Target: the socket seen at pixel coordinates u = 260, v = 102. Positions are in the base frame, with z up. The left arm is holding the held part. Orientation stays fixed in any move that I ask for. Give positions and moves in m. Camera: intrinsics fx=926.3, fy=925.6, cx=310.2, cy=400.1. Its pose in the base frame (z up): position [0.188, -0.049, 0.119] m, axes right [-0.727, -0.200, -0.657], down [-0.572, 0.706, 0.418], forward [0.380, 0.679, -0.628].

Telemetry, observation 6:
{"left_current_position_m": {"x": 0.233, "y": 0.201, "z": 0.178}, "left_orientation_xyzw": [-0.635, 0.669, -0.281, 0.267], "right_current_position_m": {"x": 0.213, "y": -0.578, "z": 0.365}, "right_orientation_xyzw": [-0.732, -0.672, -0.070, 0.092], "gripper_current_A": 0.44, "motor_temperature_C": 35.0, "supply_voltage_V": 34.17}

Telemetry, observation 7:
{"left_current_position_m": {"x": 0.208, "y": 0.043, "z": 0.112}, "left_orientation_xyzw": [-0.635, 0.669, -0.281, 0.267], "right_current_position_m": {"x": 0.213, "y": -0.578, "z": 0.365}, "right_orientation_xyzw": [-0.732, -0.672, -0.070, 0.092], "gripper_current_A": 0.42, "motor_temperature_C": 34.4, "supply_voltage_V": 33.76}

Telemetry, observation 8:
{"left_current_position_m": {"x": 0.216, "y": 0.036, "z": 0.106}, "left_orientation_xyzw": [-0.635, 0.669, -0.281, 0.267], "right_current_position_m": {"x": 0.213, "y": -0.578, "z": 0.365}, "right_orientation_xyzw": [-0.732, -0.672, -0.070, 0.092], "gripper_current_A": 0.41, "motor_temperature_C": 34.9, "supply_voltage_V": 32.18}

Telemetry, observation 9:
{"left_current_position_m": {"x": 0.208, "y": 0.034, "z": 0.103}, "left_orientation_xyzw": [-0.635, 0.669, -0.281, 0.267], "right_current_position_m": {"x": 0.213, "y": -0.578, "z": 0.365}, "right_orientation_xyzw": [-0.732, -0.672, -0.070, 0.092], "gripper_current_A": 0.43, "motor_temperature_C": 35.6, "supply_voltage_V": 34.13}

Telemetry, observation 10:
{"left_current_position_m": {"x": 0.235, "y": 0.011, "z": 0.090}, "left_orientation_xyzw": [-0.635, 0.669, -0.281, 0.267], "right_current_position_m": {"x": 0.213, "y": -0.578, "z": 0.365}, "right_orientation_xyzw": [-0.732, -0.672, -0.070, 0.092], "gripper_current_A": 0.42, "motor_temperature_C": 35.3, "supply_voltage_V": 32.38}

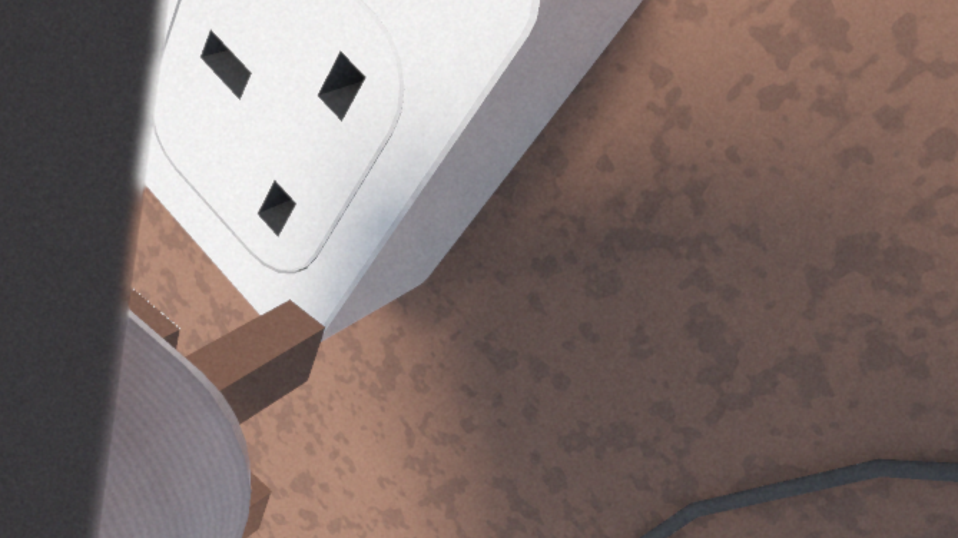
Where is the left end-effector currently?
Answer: {"x": 0.235, "y": 0.011, "z": 0.090}
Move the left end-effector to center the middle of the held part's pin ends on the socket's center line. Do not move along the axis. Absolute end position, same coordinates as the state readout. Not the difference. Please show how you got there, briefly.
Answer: Now at {"x": 0.235, "y": 0.011, "z": 0.090}
Move by {"x": 0.032, "y": -0.002, "z": 0.000}
x: 0.235 + 0.032 = 0.267
y: 0.011 - 0.002 = 0.009
z: 0.090 + 0.000 = 0.090
So: {"x": 0.267, "y": 0.009, "z": 0.090}
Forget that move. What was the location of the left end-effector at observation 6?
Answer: {"x": 0.233, "y": 0.201, "z": 0.178}
